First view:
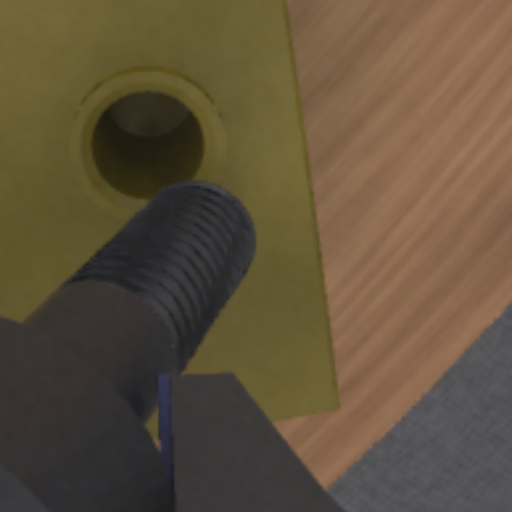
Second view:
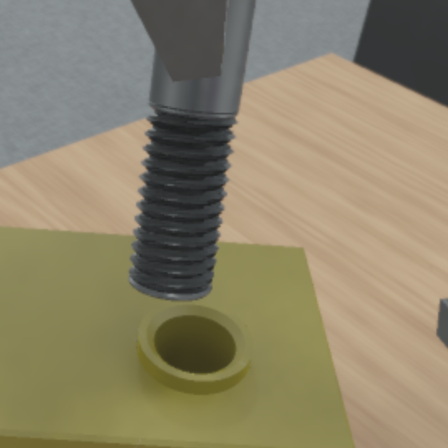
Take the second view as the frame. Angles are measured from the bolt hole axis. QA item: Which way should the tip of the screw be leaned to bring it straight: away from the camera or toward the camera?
The tip should be leaned 20° away from the camera.
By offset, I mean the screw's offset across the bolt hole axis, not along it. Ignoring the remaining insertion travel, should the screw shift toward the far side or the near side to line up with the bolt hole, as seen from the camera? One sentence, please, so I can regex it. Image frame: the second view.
It should shift toward the far side.
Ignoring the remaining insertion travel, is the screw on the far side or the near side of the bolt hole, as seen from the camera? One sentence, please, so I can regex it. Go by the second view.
It is on the near side.
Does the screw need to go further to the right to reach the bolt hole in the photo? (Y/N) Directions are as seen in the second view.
Y
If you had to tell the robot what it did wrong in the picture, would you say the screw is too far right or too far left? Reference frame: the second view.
I'd say it's too far left.
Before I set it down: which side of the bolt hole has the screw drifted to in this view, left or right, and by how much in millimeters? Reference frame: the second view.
Left, 8.3 millimeters
